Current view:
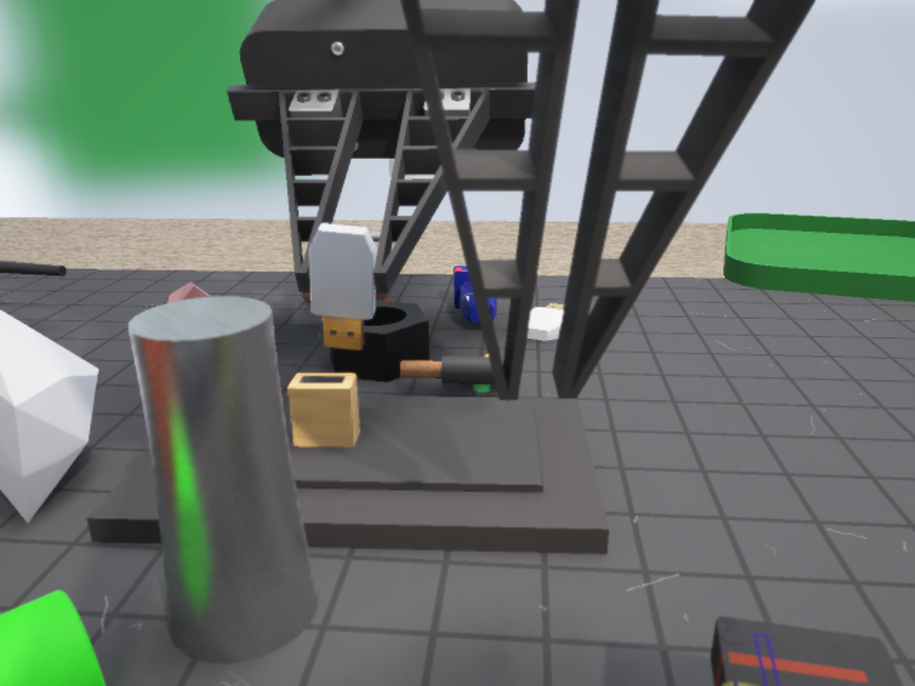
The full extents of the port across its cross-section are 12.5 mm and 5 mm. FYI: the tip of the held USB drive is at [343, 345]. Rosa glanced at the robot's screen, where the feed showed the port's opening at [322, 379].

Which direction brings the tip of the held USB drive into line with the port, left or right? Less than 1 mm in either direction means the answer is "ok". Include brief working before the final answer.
Tip at [343, 345], port at [322, 379]
Gap along the axis ≈ 3.9 mm
Pushed straight in, it lands at [344, 356]
Its miss has a component of 23.9 px right
Scale that way ≈ 3.34 px/mm
Offset = 23.9 / 3.34 = 7.2 mm
Answer: Left

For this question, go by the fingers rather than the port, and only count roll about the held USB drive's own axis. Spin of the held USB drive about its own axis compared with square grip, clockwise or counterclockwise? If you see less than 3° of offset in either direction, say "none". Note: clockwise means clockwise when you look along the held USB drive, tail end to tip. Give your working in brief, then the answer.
Across its tip, its midline runs from [324, 343] to [362, 347]
Square in the fingers, that would run from [324, 343] to [362, 347]
So it's rolled about 0°
Answer: none

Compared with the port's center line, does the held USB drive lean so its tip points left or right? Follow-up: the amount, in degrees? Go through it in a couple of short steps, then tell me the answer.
Tip at [343, 345]
30 mm back along its center line: [343, 257]
If it were straight, that would be at [336, 251]
The difference has a component of 5.5 px right
At about 3.43 px/mm, that's 5.5 / 3.43 = 1.6 mm
Its tail end leans asin(1.6 / 30) = 3° that way, so its tip points left
Answer: Left, 3°

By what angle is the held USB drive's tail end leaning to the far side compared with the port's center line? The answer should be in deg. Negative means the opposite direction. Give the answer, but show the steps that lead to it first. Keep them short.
If it were straight, the held USB drive would be seen about 69° from end-on
It's seen about 58° from end-on
Its tail end leans 69 - 58 = 11° to the near side, so its tip points to the far side
Answer: -11

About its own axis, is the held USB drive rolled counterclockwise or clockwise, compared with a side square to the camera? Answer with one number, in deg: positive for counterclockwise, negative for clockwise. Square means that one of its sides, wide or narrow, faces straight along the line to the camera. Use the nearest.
-11

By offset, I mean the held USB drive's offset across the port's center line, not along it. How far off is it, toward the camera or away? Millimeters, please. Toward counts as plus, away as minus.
-16.8 mm

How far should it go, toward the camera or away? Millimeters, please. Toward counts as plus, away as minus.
+16.8 mm
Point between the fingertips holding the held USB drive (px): [341, 283]
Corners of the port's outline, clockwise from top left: [303, 376], [345, 376], [341, 383], [299, 383]
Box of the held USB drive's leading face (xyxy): [323, 339, 363, 350]
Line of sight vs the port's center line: 67°
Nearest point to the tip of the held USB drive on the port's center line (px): [321, 367]
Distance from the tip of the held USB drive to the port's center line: 18.3 mm
